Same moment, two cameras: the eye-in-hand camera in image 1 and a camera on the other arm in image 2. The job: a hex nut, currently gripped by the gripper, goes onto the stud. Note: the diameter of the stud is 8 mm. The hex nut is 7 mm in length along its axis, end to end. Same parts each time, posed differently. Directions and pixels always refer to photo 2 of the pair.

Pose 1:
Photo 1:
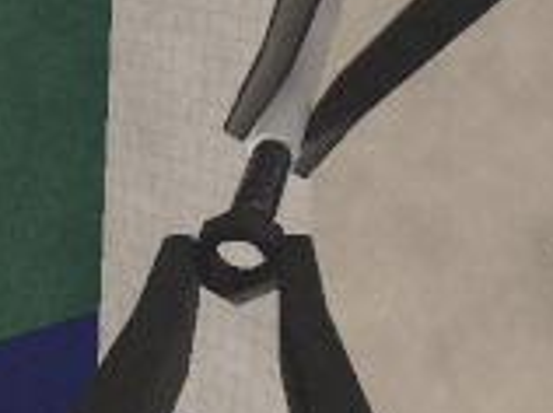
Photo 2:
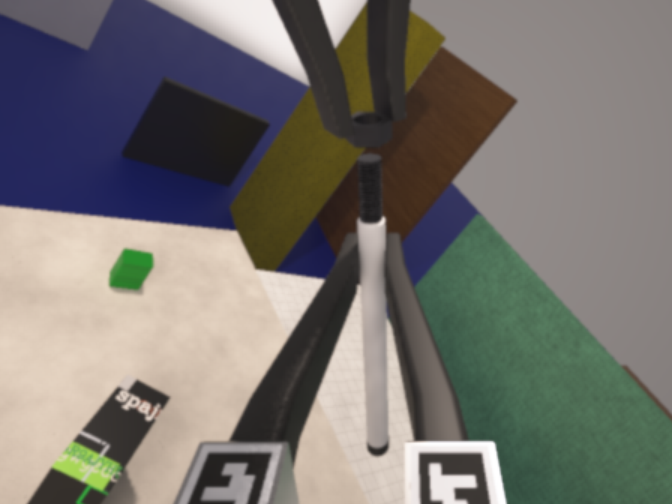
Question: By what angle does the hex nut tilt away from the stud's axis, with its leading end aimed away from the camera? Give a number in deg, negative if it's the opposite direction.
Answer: 7
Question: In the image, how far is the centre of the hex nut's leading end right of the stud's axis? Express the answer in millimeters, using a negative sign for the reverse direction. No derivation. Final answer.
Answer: 0
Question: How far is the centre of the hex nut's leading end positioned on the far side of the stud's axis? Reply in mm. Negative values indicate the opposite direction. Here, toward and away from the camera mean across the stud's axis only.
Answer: 0
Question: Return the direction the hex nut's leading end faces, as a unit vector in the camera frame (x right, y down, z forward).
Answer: [-0.01, 0.88, 0.47]

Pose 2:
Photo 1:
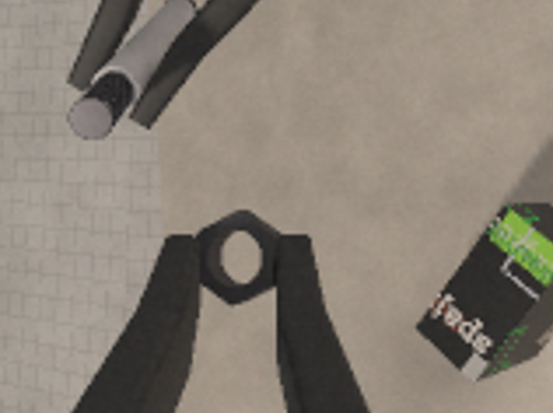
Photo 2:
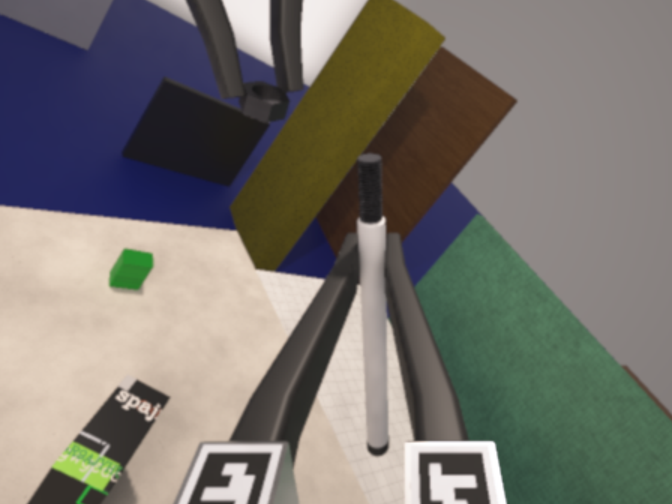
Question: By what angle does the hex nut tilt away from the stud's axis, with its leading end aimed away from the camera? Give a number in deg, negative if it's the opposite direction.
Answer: 15
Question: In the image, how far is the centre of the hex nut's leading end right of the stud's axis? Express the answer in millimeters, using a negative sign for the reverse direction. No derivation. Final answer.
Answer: -32
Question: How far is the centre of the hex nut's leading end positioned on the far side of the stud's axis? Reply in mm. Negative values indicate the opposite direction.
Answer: 9
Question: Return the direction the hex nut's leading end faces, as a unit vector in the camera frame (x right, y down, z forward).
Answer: [-0.38, 0.79, 0.48]

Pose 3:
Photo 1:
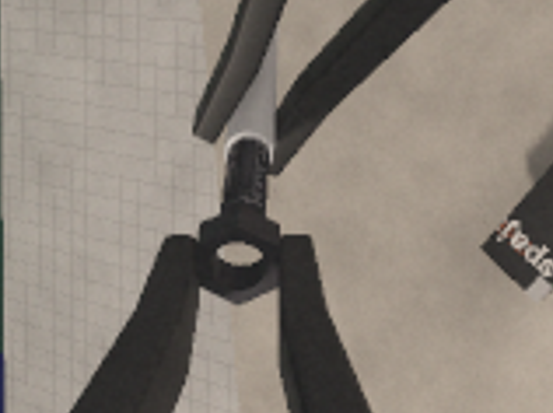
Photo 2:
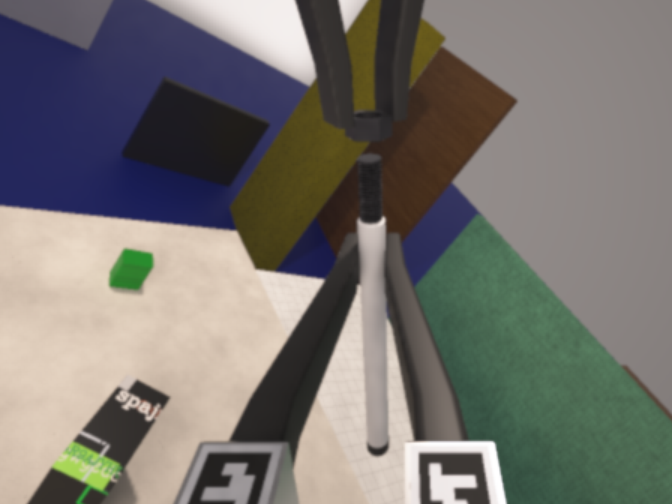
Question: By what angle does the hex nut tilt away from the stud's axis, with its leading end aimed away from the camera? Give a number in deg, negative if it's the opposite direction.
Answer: 0
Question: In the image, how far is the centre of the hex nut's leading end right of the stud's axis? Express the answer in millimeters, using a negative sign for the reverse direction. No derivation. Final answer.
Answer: 0
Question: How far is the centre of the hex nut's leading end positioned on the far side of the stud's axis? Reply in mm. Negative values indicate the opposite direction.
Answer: 0
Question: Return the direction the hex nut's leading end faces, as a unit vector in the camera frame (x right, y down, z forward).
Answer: [0.00, 0.93, 0.36]

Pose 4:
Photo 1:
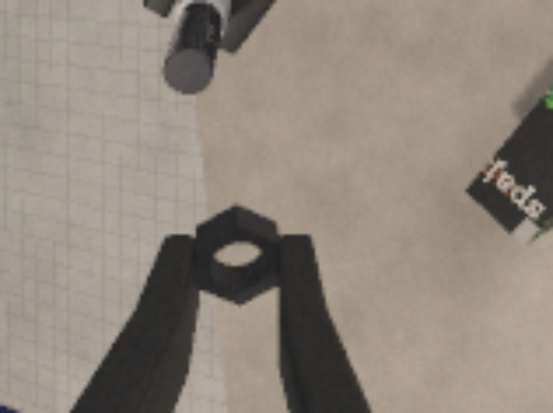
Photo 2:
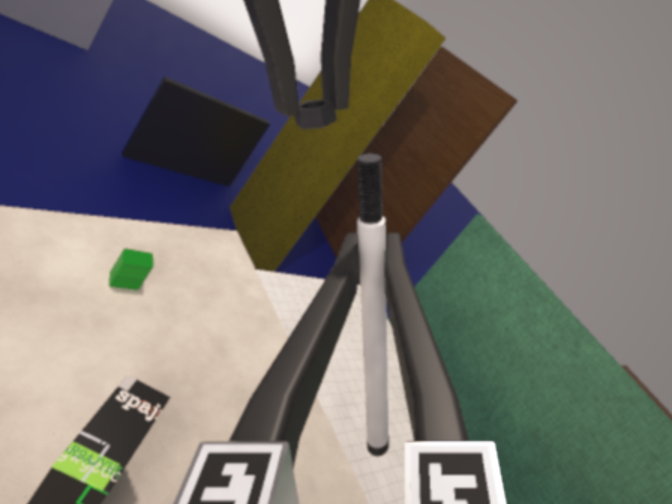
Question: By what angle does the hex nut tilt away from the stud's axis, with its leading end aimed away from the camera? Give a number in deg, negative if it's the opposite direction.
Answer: 3
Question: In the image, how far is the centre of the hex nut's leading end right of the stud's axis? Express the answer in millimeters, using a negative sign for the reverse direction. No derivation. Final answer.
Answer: -17
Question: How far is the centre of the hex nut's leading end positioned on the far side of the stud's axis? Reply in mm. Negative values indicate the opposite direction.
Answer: 22
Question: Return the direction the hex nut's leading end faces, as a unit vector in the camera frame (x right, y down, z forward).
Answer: [0.11, 0.90, 0.41]

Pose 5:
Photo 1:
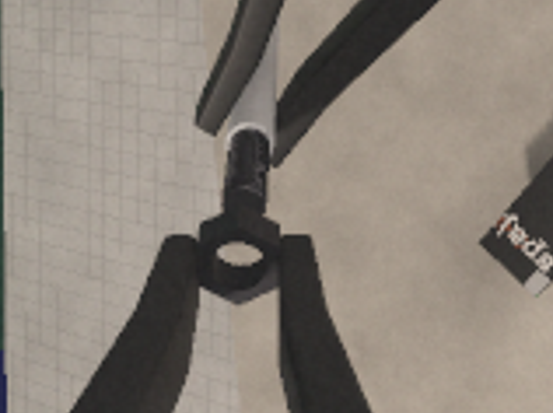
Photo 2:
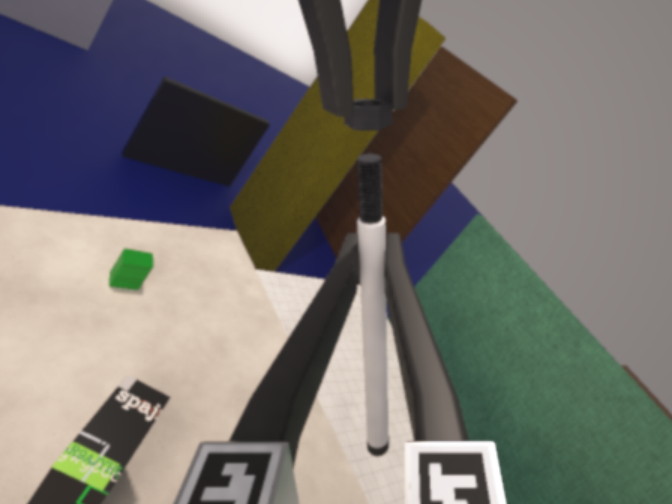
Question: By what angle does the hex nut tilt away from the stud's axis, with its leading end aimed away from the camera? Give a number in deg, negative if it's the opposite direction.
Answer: 0
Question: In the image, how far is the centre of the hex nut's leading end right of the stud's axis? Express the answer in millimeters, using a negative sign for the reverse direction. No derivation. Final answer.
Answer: 0
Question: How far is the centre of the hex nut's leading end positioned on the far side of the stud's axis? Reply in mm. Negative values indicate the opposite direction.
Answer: 0
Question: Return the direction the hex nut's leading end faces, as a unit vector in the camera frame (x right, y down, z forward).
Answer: [0.00, 0.93, 0.36]

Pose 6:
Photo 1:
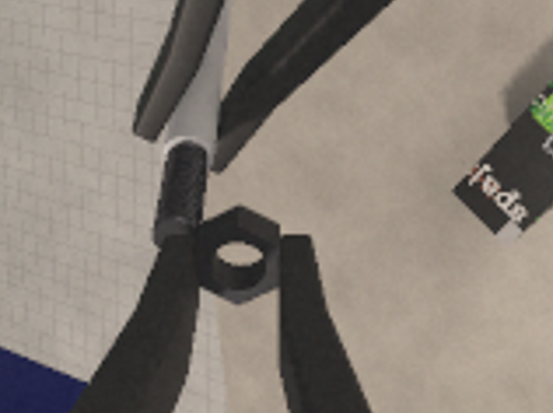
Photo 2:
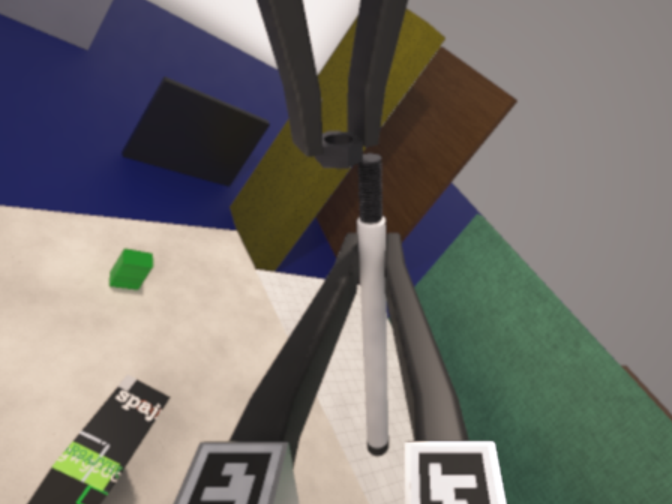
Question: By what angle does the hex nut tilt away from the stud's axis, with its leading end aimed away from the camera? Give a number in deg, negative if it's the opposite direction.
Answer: 6
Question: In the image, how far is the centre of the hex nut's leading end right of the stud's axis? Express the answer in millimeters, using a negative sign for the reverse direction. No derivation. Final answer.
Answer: -10
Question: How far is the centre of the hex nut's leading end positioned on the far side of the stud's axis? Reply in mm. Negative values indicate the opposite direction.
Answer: -4
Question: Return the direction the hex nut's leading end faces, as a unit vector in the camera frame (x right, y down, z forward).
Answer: [-0.06, 0.90, 0.44]
